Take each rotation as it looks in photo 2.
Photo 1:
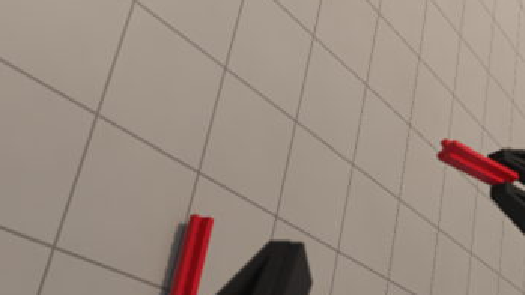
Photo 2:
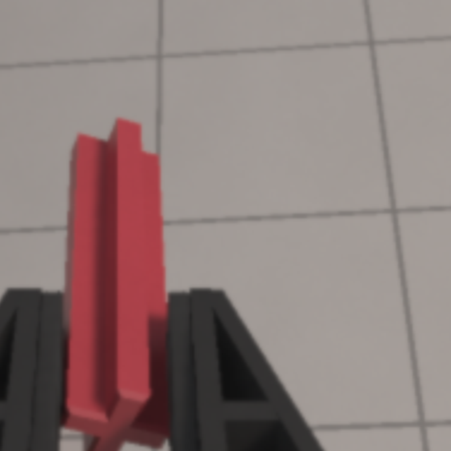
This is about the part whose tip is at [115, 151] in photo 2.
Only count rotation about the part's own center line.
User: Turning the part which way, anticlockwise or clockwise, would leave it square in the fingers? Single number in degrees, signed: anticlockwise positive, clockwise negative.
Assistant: 18.7
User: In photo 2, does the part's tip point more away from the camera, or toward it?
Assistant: away
